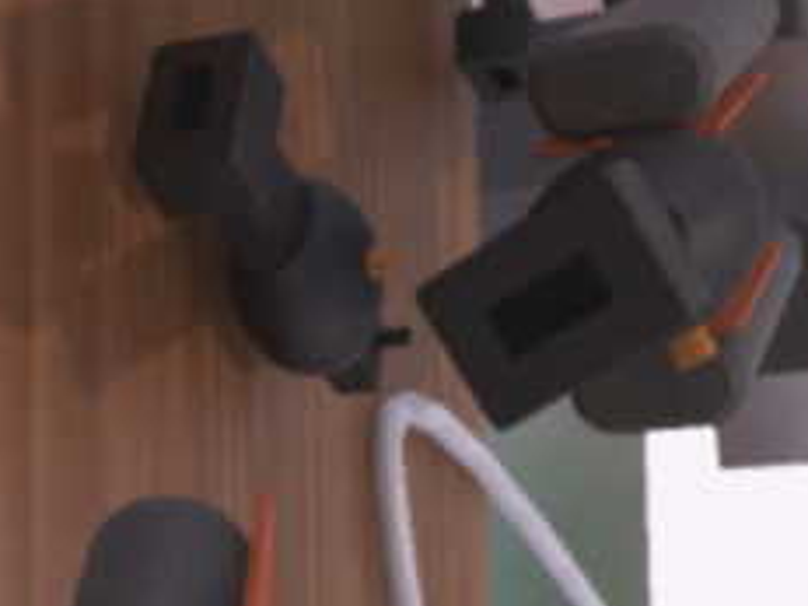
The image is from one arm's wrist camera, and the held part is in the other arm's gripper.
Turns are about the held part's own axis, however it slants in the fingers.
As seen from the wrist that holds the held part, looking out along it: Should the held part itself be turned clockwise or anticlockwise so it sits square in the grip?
Anticlockwise
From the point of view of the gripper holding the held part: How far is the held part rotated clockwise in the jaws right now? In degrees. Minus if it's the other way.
25
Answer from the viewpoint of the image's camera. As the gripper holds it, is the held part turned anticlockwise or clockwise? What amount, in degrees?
Anticlockwise, 25 deg
